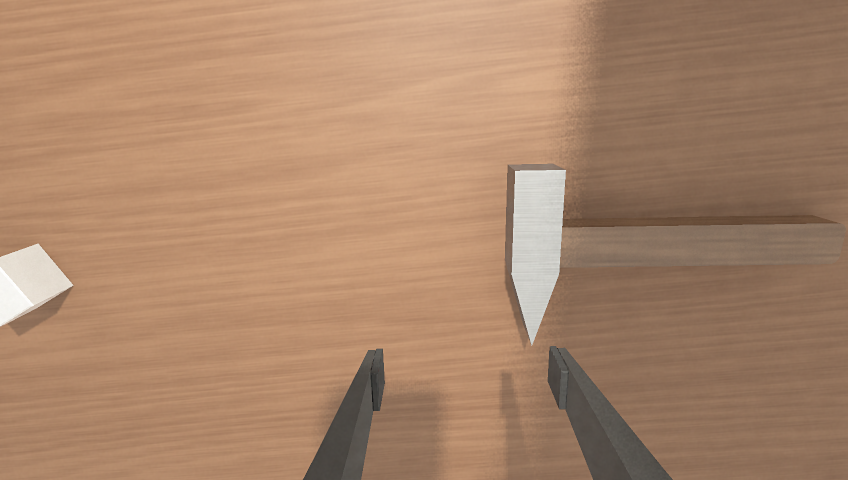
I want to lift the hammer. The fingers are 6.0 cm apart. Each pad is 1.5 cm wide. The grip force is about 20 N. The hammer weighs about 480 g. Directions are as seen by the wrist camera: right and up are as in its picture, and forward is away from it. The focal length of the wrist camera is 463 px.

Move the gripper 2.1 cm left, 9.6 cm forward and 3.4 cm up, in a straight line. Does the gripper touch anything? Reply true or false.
false

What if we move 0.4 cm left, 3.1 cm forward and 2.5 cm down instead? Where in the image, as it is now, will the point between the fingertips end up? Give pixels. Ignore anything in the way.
(450, 403)

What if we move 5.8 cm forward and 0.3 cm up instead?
(455, 327)
